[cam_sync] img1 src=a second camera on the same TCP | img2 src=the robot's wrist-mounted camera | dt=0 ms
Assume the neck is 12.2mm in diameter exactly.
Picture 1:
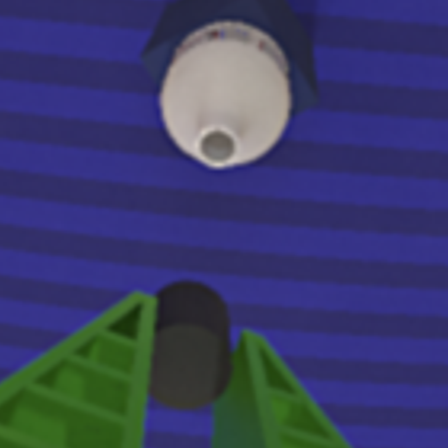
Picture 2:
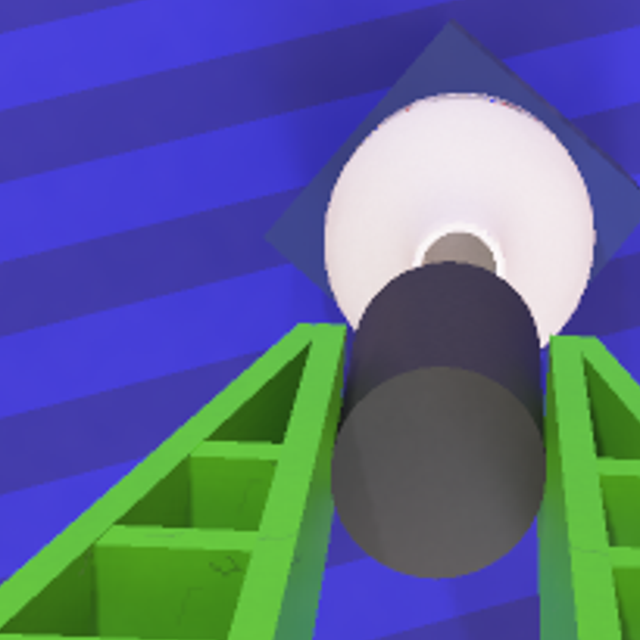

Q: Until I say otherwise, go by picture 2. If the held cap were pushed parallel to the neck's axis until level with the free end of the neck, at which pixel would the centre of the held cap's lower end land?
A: [454, 240]
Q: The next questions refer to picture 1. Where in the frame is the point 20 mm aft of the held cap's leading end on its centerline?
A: [185, 359]
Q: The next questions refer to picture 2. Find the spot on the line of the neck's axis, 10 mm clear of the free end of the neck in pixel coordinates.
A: [457, 281]
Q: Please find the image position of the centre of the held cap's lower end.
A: [446, 352]
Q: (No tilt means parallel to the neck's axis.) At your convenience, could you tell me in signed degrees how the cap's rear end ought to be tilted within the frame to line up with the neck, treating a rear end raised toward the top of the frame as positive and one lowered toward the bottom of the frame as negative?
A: +12°
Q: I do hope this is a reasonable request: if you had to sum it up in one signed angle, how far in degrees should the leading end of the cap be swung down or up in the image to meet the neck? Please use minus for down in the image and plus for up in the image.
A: -12°
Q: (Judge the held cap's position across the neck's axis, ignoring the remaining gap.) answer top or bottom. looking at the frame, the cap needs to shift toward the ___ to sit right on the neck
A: bottom
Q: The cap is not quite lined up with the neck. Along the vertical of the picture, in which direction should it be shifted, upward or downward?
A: Downward
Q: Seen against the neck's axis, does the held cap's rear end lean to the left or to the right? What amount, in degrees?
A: left, 1°
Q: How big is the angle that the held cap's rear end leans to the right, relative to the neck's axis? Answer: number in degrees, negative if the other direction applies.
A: -1
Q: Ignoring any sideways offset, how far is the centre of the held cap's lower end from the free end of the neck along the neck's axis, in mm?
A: 81.4 mm
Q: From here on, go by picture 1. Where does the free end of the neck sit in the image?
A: [217, 146]
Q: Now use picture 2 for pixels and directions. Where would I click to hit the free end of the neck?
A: [458, 270]
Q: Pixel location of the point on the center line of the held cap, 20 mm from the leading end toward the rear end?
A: [440, 451]
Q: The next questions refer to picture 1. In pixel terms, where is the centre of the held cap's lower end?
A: [187, 318]
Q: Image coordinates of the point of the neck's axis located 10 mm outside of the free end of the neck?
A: [215, 160]
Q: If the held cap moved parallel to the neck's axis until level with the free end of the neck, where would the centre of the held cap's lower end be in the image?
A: [215, 159]
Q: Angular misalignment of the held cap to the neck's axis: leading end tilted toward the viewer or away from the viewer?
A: away
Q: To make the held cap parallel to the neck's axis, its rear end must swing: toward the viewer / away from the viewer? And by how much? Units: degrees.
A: away, 12°
